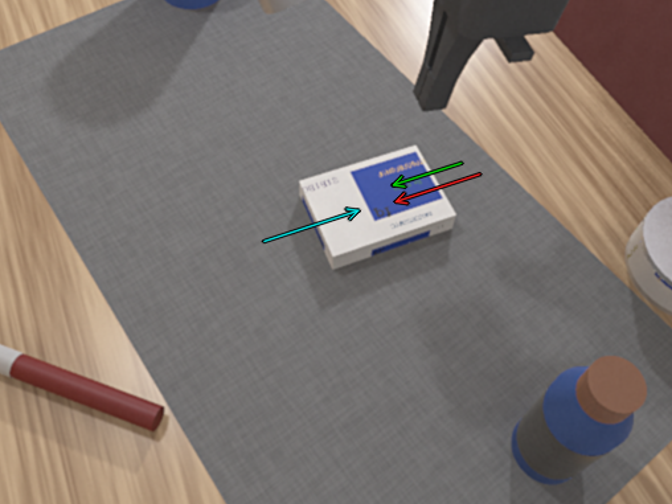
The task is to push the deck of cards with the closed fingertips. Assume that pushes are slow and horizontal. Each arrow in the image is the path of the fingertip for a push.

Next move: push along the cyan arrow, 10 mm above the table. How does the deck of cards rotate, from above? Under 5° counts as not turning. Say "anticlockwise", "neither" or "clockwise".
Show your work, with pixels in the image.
The push goes from [263, 241] to [358, 210].
In the image, it goes mostly right.
The center of mass is at [375, 204].
The push's line passes through the center of mass.
Pushing right, through the center of mass, slides it with almost no turn.
Answer: neither
